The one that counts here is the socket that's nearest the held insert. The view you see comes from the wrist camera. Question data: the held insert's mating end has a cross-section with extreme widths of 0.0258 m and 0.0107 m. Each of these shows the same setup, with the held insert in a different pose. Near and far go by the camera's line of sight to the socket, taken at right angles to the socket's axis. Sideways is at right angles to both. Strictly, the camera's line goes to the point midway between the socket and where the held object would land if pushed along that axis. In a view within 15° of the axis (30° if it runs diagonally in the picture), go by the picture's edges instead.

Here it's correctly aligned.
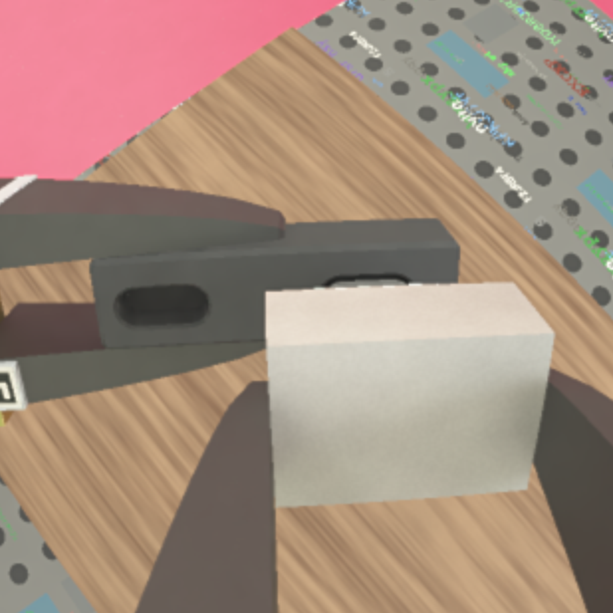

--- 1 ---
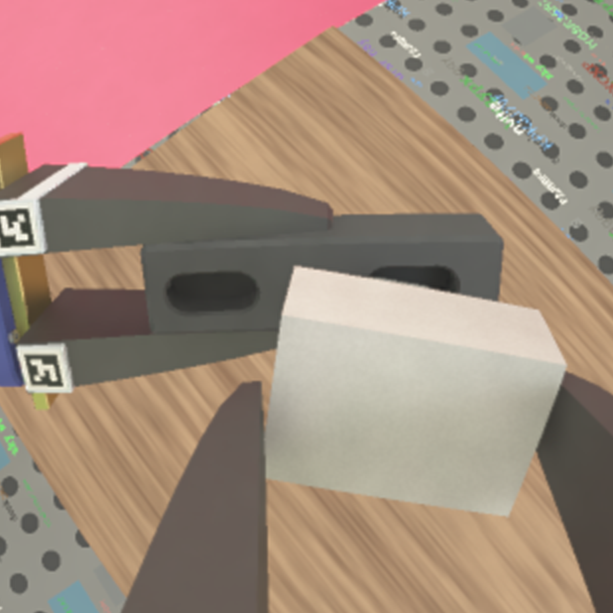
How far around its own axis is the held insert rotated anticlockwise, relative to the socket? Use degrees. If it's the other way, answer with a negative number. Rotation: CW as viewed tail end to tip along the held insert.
-10
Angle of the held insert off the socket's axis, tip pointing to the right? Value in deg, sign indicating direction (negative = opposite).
5

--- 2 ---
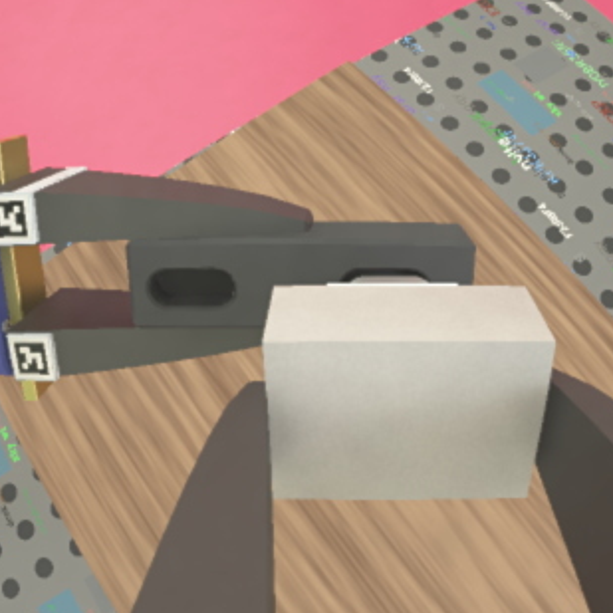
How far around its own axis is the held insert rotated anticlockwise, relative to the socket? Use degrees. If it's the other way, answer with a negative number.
1
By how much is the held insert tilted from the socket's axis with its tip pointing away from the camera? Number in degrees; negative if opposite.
-5
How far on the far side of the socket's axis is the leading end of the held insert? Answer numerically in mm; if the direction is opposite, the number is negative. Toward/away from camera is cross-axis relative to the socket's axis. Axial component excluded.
-2
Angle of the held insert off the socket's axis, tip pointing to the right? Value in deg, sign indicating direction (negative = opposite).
2

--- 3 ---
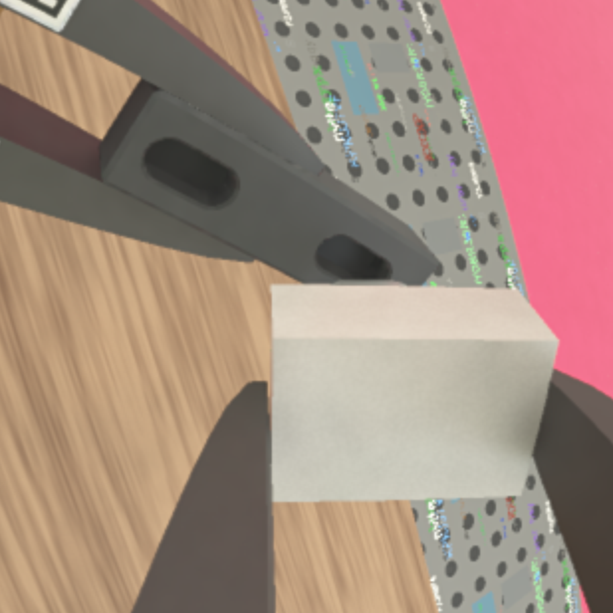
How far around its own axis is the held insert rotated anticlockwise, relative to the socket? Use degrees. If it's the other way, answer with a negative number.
35
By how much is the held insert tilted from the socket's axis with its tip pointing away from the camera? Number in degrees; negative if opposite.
16
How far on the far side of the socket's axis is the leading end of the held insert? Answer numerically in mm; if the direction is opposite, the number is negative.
1
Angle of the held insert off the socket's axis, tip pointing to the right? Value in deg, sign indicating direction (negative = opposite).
6

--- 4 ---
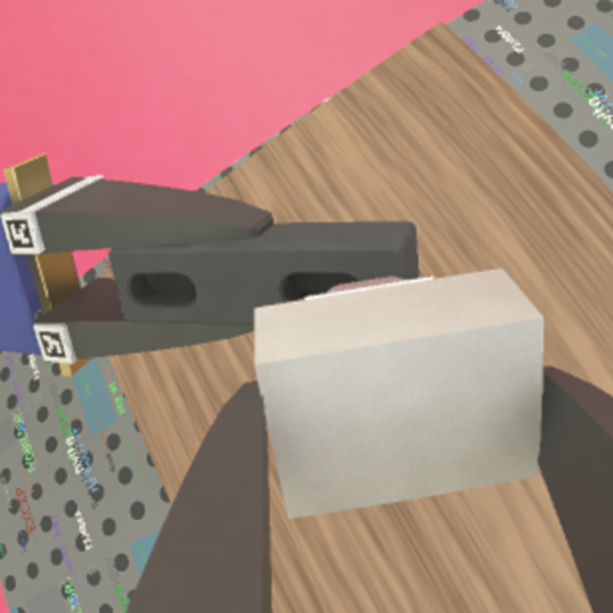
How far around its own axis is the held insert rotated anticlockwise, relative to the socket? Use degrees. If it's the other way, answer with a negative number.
2
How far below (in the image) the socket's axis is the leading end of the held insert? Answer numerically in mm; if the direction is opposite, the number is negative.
-9
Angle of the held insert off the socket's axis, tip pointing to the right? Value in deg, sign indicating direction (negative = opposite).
-21

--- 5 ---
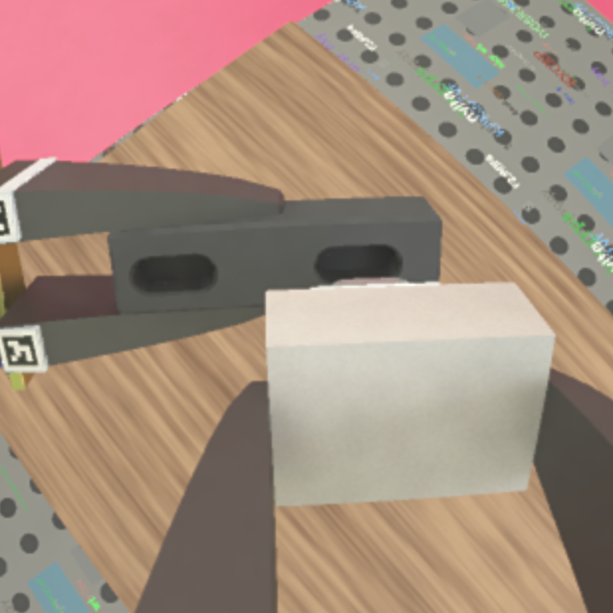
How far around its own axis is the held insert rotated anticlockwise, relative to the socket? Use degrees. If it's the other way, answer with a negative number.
0
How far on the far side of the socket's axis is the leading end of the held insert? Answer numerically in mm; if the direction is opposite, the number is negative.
-1
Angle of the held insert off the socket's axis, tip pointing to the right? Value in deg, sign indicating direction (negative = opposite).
0
